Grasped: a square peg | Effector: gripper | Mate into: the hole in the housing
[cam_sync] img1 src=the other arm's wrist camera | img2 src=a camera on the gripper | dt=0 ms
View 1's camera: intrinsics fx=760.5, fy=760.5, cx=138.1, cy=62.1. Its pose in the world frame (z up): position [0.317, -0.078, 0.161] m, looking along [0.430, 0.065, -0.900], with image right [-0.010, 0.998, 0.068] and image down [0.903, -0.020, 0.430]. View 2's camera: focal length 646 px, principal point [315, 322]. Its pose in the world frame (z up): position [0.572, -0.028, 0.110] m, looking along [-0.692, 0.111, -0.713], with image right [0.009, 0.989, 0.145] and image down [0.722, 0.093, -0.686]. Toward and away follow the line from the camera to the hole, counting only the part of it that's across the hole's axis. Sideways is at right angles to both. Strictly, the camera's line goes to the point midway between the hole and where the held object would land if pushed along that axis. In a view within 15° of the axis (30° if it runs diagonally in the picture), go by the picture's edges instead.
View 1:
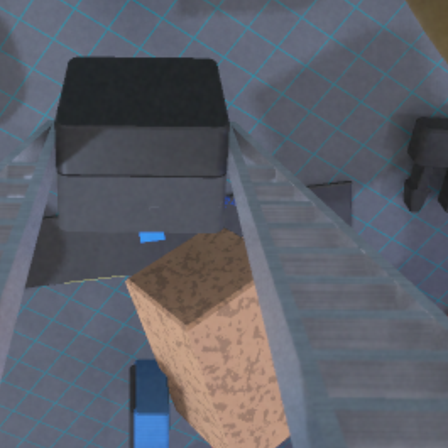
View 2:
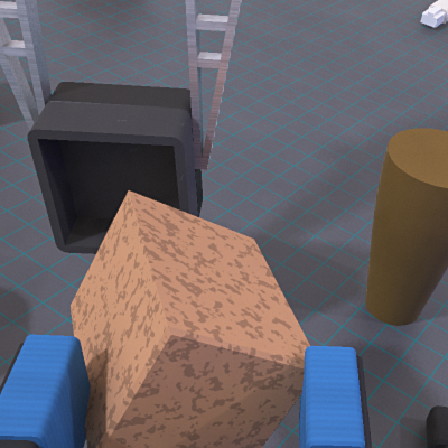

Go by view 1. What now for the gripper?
Tilt the square peg's back end 19 degrees to the left and 4 degrees further from the camera, pivoting on its tip. Twist it 31 degrees anticlockwise, as seen from its back end. Move the square peg 16 mm to the left and 2 mm nearer to the camera. Then push it straight in.
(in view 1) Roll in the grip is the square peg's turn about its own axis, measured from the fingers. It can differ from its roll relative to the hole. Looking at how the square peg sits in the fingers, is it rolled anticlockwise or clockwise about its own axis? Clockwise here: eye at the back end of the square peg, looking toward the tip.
clockwise
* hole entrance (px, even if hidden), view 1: [141, 186]
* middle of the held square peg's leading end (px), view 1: [202, 269]
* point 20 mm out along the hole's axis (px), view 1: [140, 250]
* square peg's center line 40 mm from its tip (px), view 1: [243, 384]
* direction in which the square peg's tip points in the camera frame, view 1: [-0.32, -0.90, -0.30]
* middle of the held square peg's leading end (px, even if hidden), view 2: [163, 269]
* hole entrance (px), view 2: [116, 198]
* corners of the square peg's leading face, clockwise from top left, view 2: [130, 193], [248, 238], [191, 332], [75, 301]
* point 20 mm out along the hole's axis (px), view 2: [99, 245]
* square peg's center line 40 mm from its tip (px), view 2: [199, 382]
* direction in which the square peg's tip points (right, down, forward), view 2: [-0.34, -0.61, 0.71]
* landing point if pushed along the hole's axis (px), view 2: [178, 205]
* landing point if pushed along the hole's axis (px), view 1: [206, 184]
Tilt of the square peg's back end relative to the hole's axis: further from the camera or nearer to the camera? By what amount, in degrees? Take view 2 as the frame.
nearer, 11 degrees
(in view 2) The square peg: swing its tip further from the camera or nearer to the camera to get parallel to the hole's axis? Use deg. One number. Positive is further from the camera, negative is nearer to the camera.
-11
